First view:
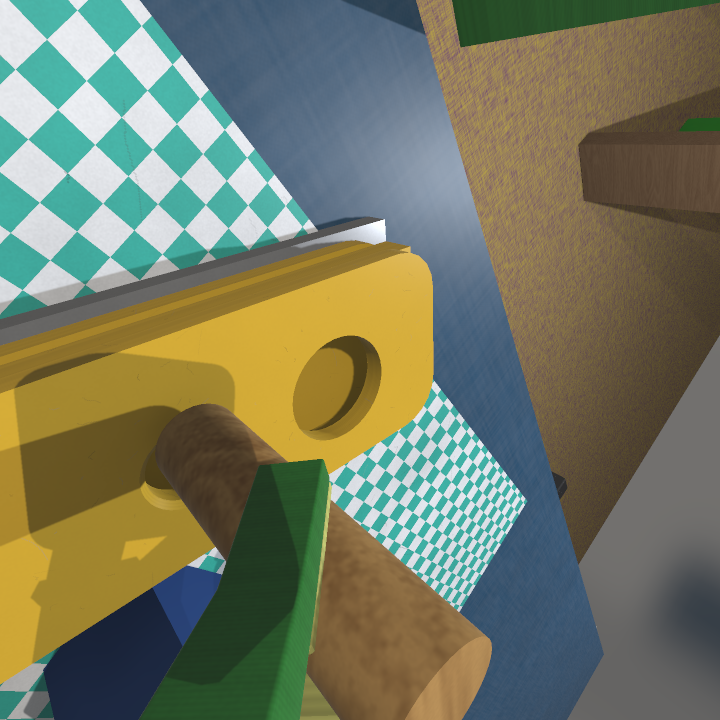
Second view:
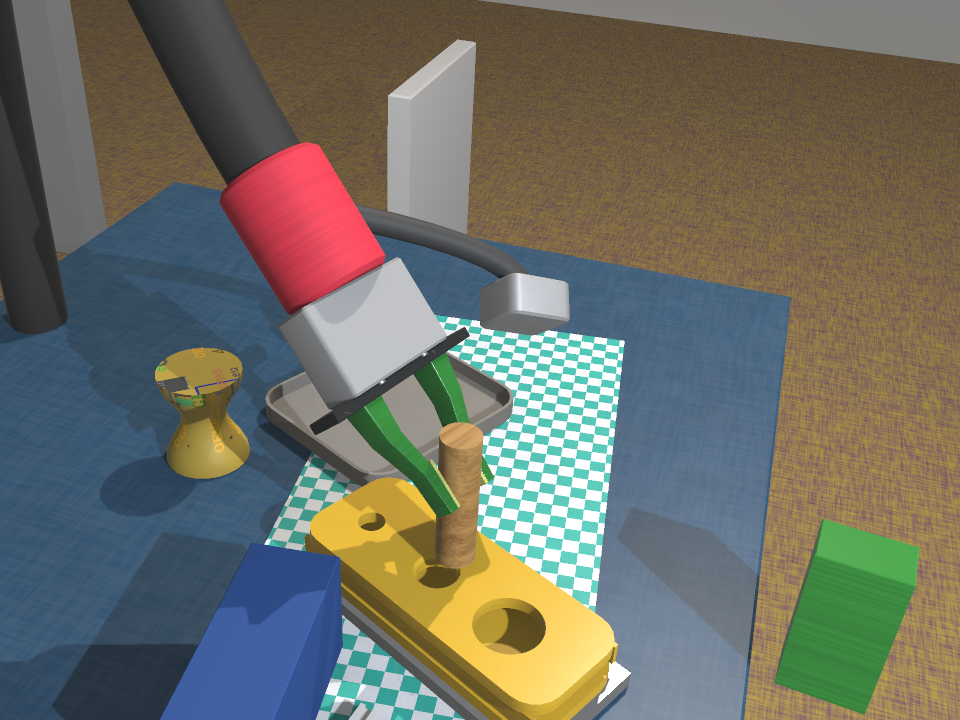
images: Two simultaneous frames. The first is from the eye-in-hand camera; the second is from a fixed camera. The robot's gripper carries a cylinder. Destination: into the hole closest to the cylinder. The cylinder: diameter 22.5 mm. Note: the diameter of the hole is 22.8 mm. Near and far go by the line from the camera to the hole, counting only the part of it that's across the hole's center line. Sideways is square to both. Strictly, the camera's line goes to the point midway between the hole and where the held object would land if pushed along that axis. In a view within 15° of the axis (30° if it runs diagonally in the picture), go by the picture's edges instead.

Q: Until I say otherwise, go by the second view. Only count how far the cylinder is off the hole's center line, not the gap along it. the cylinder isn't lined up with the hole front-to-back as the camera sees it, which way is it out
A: back, away from the camera
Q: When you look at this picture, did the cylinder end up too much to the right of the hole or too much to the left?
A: right
